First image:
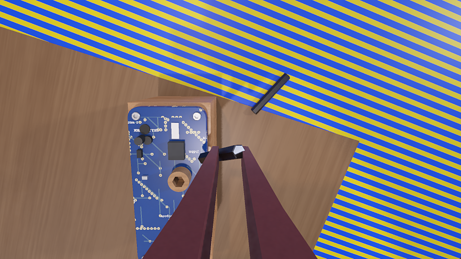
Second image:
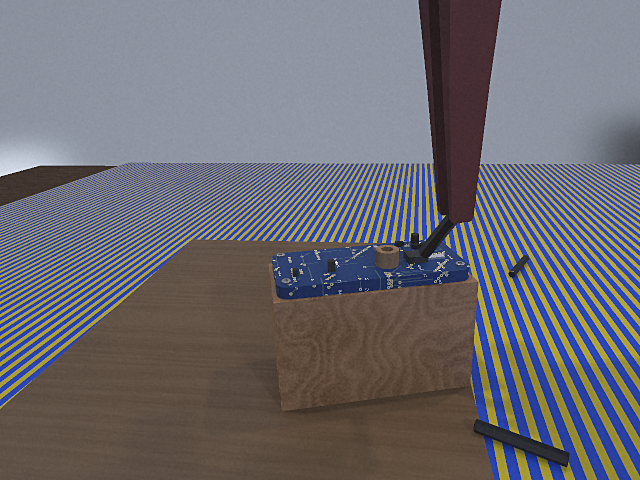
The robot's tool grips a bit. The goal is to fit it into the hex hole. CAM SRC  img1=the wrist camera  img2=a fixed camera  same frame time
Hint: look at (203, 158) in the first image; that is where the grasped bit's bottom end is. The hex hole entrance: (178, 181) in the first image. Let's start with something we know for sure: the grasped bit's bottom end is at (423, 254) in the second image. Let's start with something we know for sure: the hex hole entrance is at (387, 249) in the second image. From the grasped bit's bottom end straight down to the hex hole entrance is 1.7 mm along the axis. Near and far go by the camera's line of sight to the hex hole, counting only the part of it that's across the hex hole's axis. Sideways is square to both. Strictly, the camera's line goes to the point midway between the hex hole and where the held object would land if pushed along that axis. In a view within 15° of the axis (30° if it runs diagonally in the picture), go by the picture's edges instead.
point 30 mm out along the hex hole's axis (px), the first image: (165, 205)
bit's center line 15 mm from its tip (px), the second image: (438, 235)
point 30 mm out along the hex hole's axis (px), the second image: (387, 197)
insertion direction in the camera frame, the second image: [0.04, 0.95, 0.32]
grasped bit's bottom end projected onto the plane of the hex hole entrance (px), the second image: (423, 256)
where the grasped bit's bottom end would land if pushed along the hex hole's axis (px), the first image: (203, 157)

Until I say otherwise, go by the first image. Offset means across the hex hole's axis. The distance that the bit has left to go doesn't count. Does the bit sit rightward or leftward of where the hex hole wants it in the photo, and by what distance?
Rightward, 8 mm

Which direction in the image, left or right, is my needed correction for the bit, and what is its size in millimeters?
Left, 8 mm

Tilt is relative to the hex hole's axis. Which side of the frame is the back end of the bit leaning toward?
Right

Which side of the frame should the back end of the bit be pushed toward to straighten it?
Left

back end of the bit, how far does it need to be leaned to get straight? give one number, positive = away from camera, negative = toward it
+30°

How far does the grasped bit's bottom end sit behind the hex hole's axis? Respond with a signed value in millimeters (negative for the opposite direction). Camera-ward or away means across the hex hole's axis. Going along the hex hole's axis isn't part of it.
-20

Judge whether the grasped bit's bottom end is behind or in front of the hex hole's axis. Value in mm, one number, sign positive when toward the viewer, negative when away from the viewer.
+20

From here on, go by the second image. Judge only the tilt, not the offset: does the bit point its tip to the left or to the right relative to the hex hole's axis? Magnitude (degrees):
27° left

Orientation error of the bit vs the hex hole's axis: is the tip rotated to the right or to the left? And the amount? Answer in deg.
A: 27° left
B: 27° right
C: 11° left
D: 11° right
A
